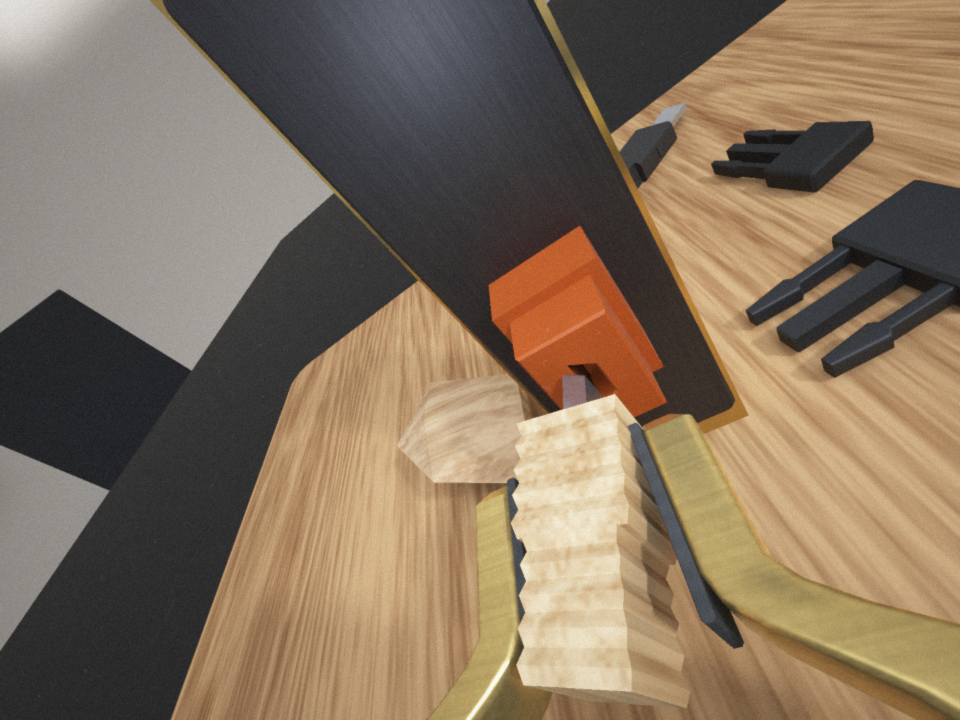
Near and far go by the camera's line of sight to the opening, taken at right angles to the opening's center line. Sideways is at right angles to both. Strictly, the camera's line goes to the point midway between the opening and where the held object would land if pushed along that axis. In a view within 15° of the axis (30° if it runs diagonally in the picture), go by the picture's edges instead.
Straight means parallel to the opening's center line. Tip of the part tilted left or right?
Right
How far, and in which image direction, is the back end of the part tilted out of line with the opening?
11° to the left
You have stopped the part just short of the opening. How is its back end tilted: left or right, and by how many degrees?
Left, 11°
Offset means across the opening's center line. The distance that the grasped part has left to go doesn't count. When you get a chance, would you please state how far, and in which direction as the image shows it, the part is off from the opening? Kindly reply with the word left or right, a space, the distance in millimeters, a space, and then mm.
left 1.6 mm
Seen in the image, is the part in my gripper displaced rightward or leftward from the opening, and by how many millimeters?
Leftward, 1.6 mm
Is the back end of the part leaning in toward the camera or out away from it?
away
